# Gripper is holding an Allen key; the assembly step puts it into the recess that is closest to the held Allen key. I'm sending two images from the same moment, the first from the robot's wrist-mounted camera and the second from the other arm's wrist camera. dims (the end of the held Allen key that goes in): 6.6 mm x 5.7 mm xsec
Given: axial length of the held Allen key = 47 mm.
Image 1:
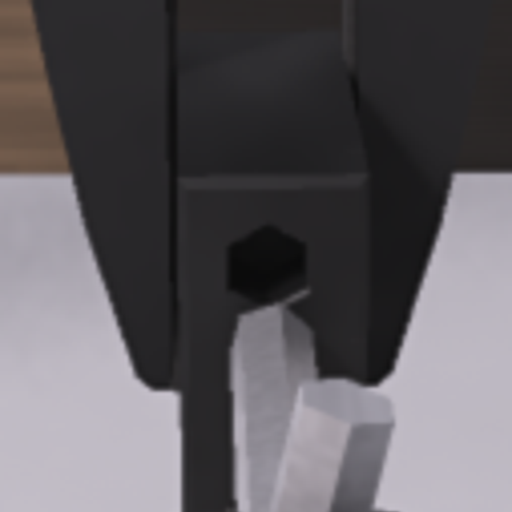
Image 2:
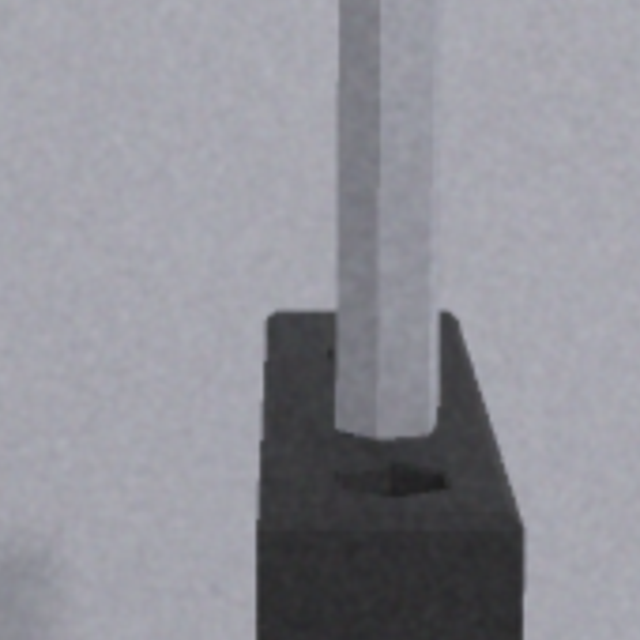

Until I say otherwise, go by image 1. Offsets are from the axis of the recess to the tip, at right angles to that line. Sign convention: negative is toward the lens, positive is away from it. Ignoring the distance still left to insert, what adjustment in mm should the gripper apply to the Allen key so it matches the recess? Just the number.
-5.3
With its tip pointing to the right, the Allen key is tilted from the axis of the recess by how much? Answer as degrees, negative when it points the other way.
0
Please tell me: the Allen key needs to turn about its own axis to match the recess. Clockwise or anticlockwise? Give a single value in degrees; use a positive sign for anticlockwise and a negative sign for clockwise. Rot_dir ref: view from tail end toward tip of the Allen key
13
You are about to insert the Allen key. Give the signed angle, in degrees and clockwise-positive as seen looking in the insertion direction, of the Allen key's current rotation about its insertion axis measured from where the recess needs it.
+13°
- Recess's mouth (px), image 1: (268, 268)
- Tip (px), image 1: (271, 339)
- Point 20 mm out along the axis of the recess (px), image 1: (277, 373)
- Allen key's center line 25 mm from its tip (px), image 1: (281, 484)
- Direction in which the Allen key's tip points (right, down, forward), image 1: [-0.02, -0.28, 0.96]
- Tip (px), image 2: (386, 431)
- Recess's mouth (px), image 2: (392, 479)
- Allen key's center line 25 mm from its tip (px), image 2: (391, 21)
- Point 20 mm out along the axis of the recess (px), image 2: (395, 142)
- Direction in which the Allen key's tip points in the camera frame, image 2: [0.00, 0.98, 0.19]
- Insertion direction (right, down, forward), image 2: [0.00, 0.98, 0.19]
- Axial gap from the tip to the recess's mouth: 0.0015 m
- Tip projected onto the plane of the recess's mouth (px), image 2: (386, 454)
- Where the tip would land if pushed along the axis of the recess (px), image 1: (270, 331)
